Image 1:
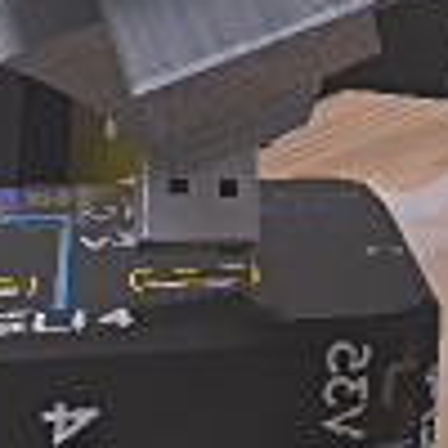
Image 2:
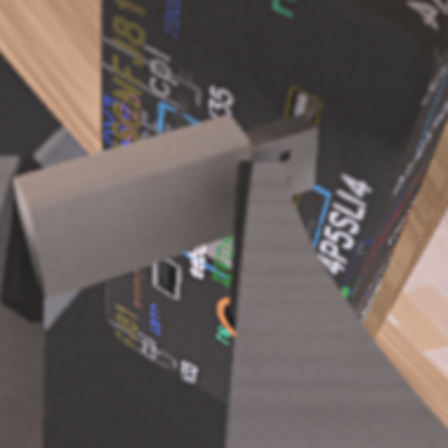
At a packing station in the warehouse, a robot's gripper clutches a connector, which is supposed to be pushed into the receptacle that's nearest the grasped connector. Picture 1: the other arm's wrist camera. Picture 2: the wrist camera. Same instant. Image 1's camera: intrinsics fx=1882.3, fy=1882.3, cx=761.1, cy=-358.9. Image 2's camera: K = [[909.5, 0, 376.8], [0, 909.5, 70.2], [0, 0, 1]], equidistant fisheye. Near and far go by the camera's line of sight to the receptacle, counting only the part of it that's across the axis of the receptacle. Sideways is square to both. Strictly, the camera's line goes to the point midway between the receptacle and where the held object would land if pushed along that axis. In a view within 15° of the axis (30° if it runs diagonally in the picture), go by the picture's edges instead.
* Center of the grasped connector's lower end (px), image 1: (195, 248)
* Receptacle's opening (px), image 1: (194, 277)
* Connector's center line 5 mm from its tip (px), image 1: (196, 200)
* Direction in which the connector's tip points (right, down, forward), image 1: [0.13, 0.84, -0.53]
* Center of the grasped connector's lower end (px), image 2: (309, 150)
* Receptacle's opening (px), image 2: (300, 120)
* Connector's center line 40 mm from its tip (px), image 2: (61, 230)
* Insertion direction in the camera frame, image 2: [0.42, -0.56, 0.71]
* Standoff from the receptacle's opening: 4.3 mm
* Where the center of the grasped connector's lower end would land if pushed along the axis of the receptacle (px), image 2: (322, 133)
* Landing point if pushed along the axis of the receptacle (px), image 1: (192, 289)
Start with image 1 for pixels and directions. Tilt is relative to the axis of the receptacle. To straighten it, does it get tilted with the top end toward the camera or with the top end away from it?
Top toward
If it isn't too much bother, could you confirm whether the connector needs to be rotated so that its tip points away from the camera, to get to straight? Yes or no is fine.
Yes
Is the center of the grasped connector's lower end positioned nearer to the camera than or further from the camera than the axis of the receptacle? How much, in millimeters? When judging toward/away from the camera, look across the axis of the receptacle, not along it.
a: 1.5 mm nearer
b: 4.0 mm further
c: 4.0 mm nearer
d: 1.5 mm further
c
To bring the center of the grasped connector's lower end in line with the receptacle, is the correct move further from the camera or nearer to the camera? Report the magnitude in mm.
Further, 4.0 mm
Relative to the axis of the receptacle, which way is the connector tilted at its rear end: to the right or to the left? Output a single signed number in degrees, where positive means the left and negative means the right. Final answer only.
2
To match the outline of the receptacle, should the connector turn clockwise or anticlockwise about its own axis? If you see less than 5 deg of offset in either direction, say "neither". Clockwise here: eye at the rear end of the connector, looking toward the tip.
Clockwise
